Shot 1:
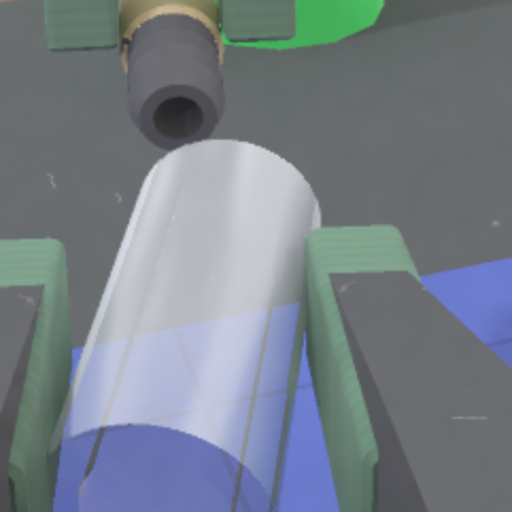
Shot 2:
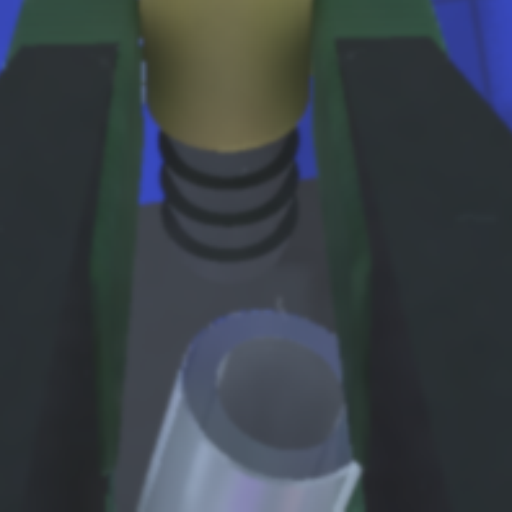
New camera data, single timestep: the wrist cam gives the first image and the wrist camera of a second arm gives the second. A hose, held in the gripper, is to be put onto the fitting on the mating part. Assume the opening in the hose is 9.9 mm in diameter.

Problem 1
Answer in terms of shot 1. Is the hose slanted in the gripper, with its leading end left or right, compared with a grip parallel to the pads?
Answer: right
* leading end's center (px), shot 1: [229, 214]
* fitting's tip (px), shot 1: [178, 118]
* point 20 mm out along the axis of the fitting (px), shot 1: [190, 243]
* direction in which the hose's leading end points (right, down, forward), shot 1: [0.17, -0.50, 0.85]
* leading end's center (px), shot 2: [280, 391]
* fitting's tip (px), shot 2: [230, 241]
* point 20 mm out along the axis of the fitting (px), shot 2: [234, 428]
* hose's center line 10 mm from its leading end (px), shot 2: [251, 472]
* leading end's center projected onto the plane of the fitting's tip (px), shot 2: [281, 238]
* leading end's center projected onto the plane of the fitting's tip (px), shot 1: [215, 117]
